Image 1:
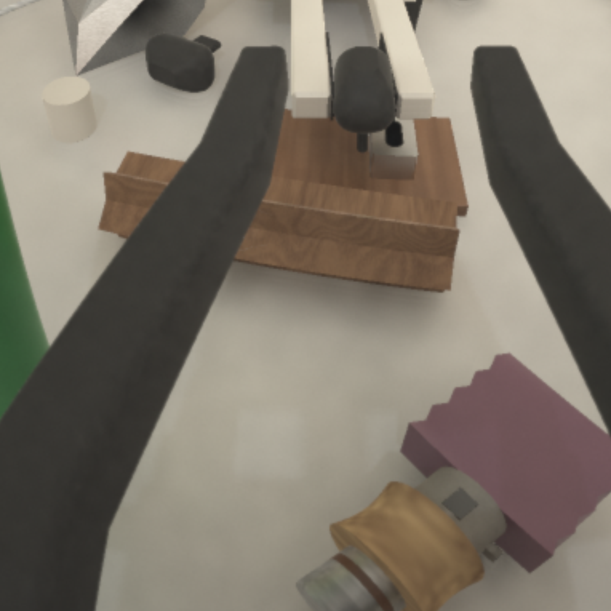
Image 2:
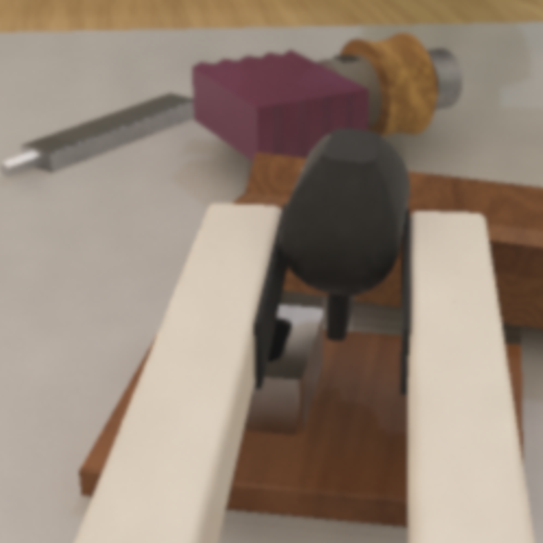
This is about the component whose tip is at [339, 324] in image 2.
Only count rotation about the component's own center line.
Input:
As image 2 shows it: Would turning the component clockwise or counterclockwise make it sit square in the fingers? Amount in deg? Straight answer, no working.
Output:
Counterclockwise, 4 degrees

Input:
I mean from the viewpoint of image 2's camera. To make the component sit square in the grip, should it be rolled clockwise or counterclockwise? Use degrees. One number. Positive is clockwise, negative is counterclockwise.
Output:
-4

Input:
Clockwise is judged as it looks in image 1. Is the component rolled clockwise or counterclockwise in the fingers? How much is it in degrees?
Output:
Clockwise, 4 degrees
